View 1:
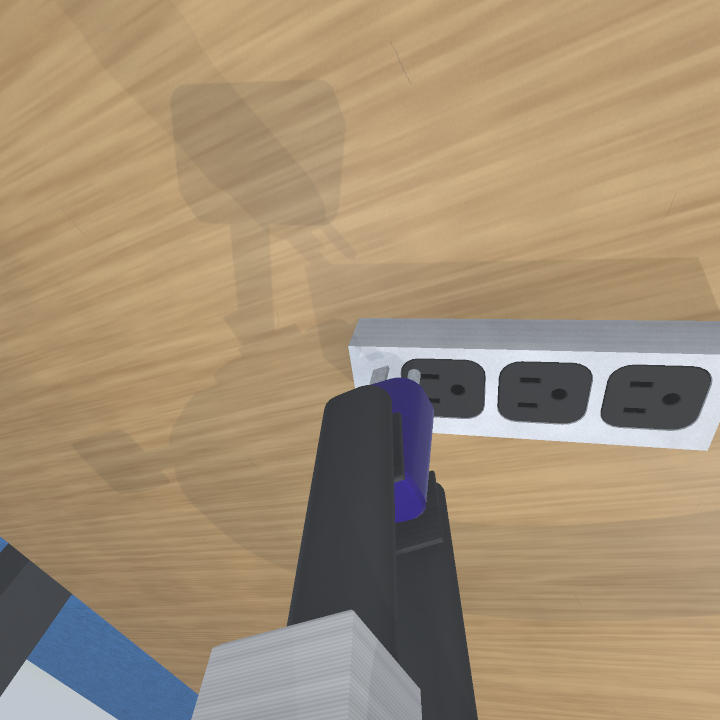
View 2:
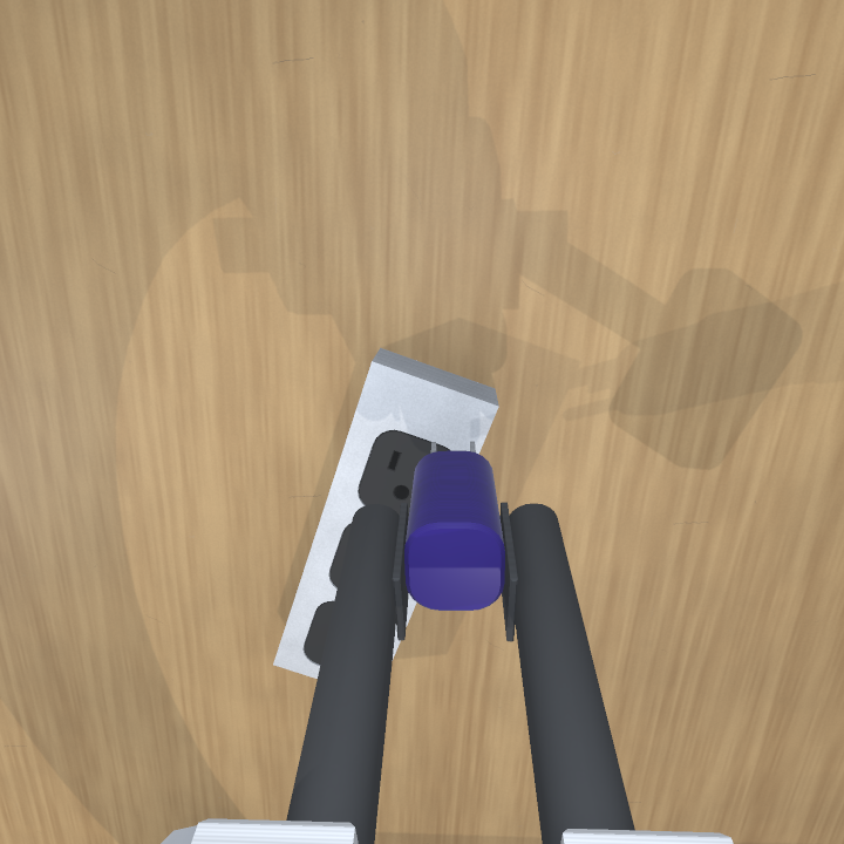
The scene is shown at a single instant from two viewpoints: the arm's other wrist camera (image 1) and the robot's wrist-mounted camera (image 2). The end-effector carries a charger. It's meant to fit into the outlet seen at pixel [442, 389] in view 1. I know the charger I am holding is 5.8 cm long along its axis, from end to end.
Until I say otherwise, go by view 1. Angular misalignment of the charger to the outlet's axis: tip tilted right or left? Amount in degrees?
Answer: left, 2°
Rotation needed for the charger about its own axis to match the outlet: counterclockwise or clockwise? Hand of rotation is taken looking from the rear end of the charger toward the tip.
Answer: clockwise
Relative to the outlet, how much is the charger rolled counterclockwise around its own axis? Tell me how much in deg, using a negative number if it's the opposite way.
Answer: 21
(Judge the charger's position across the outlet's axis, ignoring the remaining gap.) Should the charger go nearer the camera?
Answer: No
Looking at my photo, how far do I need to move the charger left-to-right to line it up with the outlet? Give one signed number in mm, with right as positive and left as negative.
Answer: +17.1 mm
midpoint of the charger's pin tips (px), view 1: x=400, y=377
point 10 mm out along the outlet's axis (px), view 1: x=440, y=406
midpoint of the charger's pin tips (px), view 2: x=453, y=463
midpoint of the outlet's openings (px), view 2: x=406, y=479
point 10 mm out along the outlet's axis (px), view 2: x=404, y=491
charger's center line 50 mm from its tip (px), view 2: x=454, y=550
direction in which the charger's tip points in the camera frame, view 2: [0.05, -0.37, 0.93]
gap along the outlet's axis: 8.4 mm
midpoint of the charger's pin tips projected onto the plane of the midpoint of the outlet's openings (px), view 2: x=453, y=453
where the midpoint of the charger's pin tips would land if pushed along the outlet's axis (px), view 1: x=403, y=364
